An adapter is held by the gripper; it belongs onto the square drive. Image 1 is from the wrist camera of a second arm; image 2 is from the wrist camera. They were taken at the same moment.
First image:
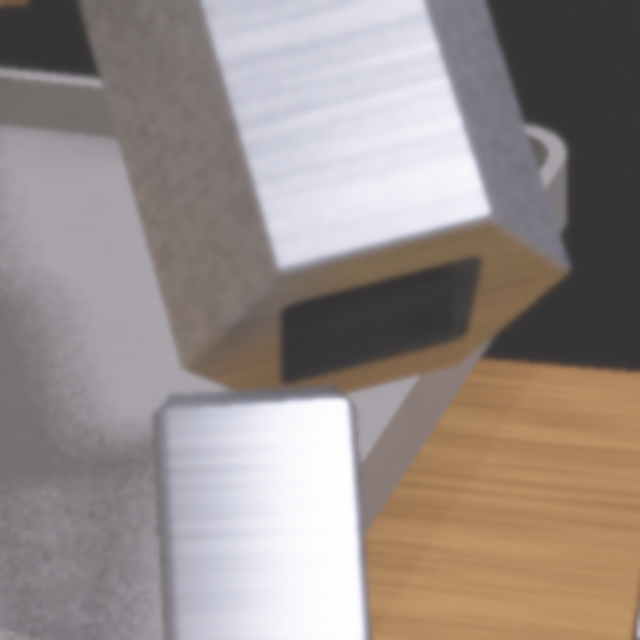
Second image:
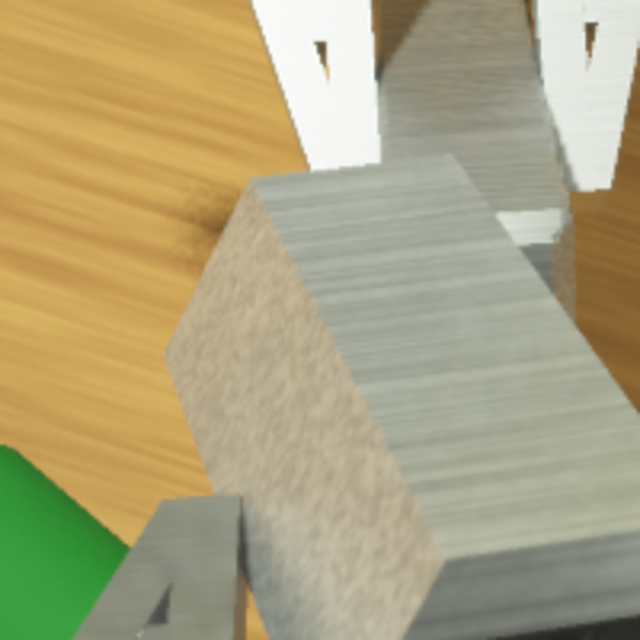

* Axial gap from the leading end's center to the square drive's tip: 5 mm
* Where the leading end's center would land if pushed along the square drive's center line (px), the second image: (357, 293)
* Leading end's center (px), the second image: (358, 326)
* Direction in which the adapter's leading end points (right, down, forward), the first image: [0.26, 0.95, -0.19]
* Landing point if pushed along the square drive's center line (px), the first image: (383, 400)
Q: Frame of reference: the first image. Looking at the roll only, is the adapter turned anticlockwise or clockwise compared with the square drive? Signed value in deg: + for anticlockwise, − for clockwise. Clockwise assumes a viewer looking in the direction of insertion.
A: -1
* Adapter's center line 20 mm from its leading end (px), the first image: (295, 50)
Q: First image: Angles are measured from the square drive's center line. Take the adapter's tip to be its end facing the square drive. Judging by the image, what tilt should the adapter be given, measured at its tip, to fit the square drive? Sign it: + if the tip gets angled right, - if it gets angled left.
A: -12°
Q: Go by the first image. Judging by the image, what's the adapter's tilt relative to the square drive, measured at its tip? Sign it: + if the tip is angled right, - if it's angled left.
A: 12°
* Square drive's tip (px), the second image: (483, 311)
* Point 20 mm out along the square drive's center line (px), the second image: (502, 450)
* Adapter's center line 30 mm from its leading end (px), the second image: (477, 546)
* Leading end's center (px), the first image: (377, 322)
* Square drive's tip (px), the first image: (251, 418)
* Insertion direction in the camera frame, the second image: [-0.04, -0.52, 0.85]
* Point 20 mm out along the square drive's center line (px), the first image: (235, 135)
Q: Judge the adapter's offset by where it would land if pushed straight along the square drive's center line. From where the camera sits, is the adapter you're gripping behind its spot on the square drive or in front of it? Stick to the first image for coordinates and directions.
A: In front
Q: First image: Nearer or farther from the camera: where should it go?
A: farther
